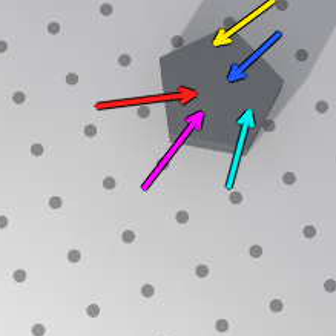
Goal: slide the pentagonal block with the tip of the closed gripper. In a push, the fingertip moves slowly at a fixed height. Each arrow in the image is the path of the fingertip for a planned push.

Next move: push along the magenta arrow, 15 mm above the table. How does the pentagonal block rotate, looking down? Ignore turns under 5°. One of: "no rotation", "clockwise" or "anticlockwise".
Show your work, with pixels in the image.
The push goes from (144, 187) to (200, 114).
In the image, it goes mostly up.
The center of mass is at (217, 93).
The push's line passes through the center of mass.
Pushing up, through the center of mass, slides it with almost no turn.
Answer: no rotation
